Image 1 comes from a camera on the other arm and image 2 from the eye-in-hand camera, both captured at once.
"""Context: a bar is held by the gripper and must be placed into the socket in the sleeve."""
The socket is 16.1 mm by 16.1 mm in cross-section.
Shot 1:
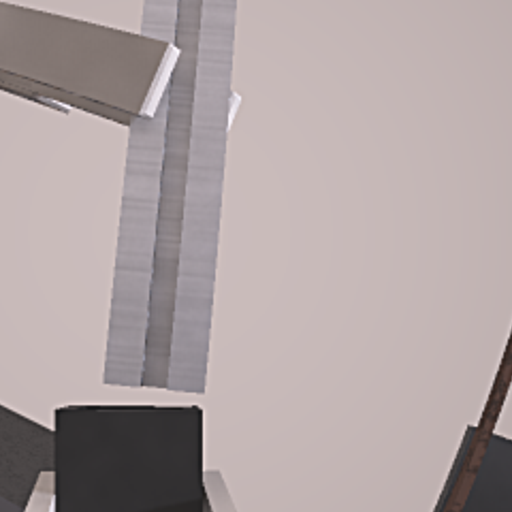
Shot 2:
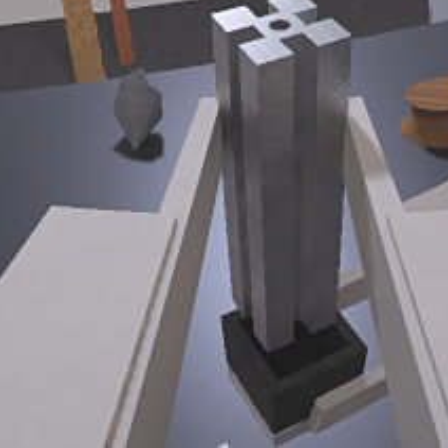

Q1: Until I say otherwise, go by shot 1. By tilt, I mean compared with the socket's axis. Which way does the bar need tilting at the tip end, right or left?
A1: Right
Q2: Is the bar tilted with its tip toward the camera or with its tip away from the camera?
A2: It's tilted 3° with its tip away from the camera.
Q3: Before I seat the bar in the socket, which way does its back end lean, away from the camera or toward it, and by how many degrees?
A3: Toward the camera, by 3 degrees.
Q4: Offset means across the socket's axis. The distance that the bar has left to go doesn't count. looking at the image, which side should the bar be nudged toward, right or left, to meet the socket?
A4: left
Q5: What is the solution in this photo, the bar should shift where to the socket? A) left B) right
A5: A
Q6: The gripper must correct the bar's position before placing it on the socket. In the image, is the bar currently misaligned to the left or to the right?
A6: To the right
